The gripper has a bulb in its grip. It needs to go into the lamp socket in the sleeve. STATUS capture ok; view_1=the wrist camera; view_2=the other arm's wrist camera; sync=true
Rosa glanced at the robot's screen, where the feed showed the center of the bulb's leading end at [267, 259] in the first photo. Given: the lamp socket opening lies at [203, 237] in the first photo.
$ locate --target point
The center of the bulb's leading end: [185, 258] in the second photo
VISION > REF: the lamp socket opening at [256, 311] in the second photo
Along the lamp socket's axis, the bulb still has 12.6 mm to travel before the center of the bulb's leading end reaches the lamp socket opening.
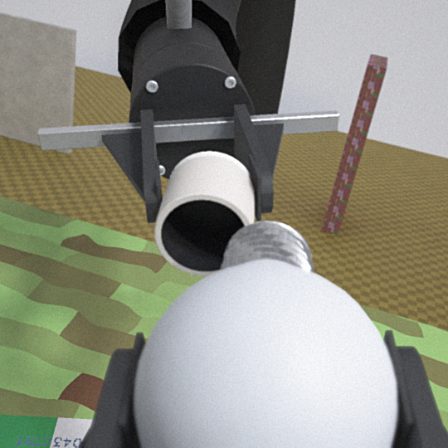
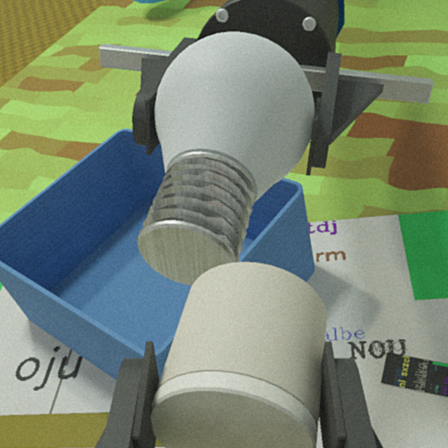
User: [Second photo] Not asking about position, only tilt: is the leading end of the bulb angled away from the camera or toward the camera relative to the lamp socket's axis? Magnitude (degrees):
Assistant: 9 degrees away
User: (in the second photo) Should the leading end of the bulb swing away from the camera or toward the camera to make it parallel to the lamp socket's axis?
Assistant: toward
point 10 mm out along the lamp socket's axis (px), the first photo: [201, 255]
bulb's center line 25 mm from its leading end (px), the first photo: [266, 304]
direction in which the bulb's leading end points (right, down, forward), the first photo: [0.06, -0.36, 0.93]
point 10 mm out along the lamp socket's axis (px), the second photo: [263, 279]
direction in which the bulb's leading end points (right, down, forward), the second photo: [-0.21, 0.75, -0.63]
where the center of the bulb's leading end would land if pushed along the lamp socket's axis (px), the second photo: [171, 296]
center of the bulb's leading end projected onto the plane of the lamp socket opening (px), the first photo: [266, 235]
